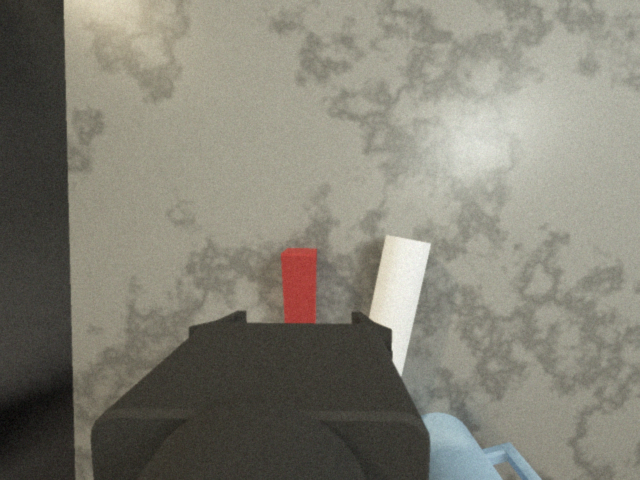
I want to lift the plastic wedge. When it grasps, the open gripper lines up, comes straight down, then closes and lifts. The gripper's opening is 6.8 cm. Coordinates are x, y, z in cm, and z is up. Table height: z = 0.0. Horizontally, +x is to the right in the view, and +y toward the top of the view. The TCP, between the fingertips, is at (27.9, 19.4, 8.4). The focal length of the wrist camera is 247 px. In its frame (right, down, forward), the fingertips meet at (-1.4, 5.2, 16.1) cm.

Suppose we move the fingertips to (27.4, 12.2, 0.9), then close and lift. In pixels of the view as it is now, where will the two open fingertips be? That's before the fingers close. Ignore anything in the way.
(266, 360) and (336, 360)

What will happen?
The fingers miss it, and close on air.

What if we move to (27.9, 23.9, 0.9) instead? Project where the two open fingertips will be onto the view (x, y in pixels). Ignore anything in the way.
(269, 241) and (342, 241)

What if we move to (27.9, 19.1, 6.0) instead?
(256, 311) and (347, 312)
